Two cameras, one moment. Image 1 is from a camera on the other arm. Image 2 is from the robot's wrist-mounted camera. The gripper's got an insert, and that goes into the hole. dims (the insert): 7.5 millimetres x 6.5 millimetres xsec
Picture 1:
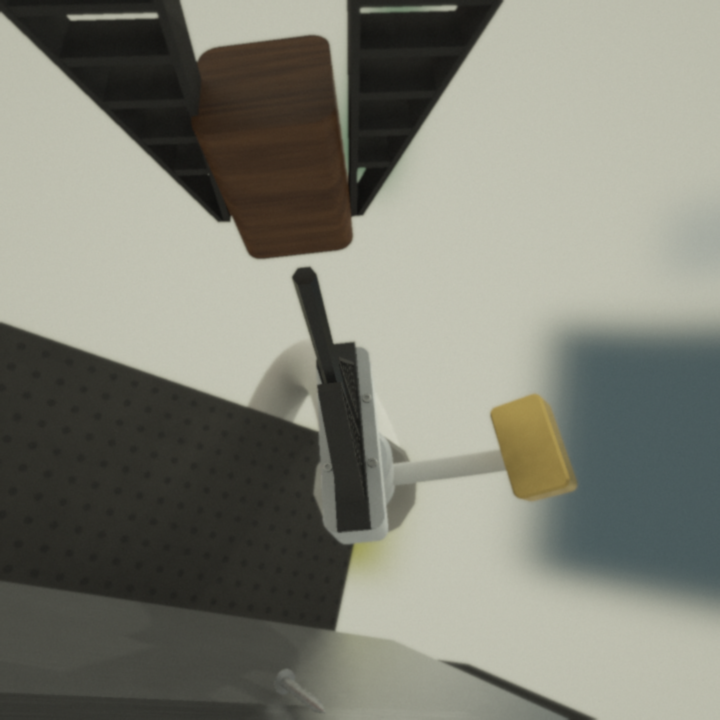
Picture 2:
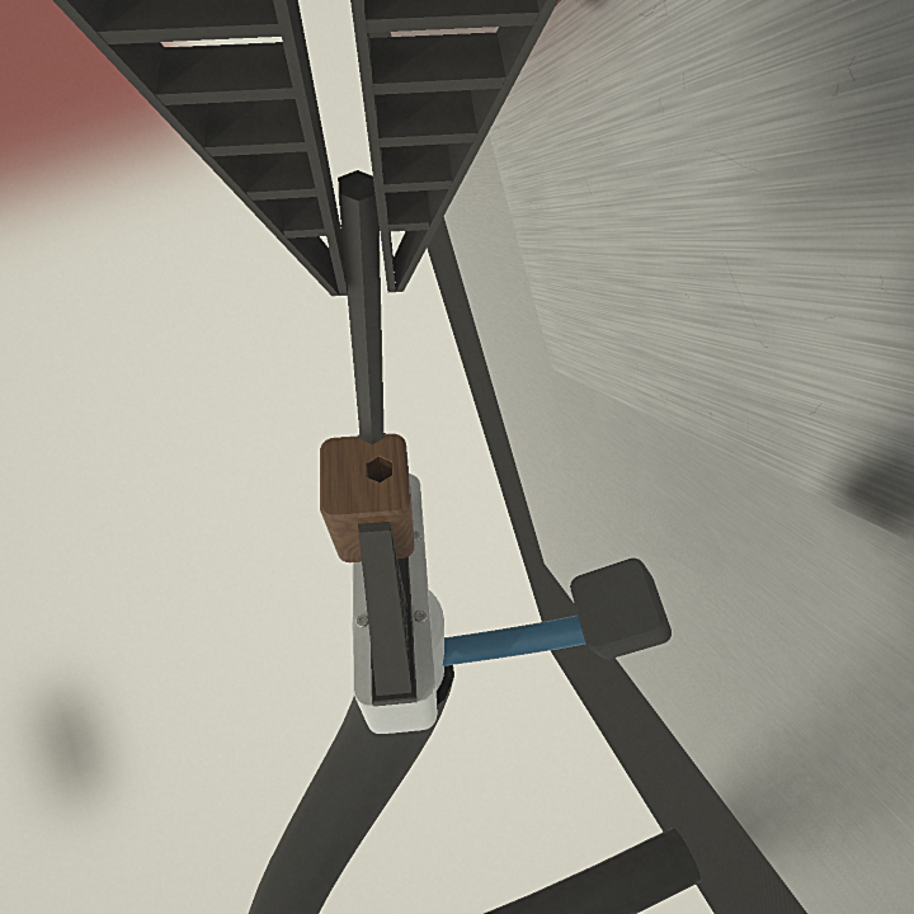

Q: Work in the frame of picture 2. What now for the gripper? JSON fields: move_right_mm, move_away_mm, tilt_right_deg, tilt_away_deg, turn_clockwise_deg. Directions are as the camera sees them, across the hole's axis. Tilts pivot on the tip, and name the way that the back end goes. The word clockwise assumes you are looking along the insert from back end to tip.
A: {"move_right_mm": 0.2, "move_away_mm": -1.3, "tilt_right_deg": -4, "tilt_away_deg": 0, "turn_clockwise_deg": 0}
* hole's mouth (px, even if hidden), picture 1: (295, 231)
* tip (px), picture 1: (304, 275)
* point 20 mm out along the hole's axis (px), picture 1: (309, 278)
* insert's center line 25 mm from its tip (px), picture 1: (317, 324)
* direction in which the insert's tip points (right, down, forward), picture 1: [-0.08, -0.49, -0.87]
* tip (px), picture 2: (371, 432)
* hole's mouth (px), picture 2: (379, 469)
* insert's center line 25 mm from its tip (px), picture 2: (368, 378)
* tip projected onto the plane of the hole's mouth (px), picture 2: (377, 465)
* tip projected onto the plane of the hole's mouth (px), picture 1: (290, 231)
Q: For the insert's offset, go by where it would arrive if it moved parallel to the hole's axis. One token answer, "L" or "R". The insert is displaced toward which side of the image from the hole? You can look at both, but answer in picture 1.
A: L
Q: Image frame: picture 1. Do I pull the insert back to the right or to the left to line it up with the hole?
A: right
